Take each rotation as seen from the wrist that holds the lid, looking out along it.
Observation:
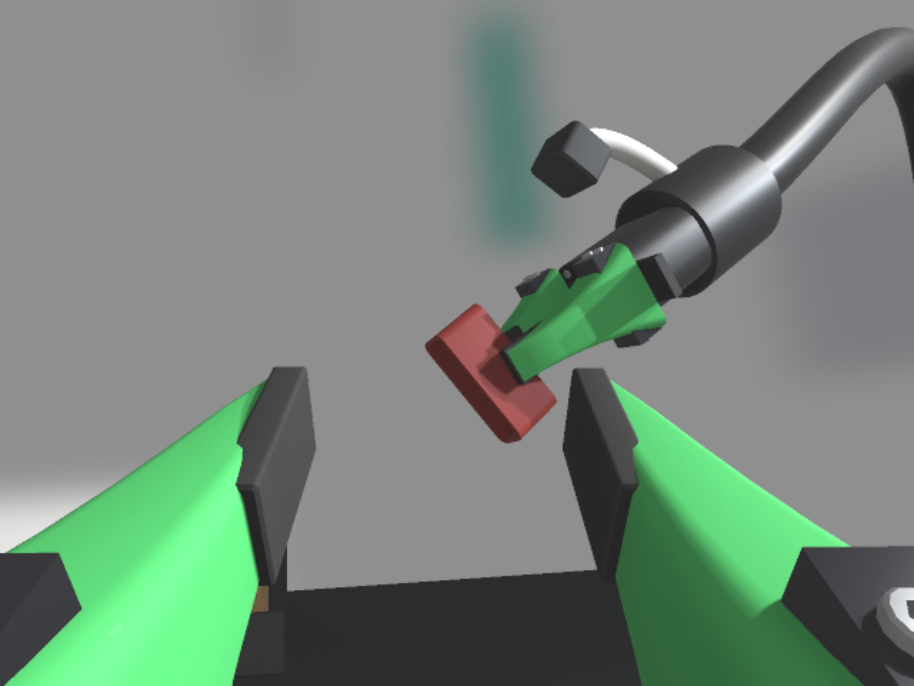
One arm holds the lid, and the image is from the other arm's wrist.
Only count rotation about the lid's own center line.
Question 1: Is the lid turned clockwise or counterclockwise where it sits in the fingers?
Clockwise
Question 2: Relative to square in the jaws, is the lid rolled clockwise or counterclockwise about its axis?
Clockwise
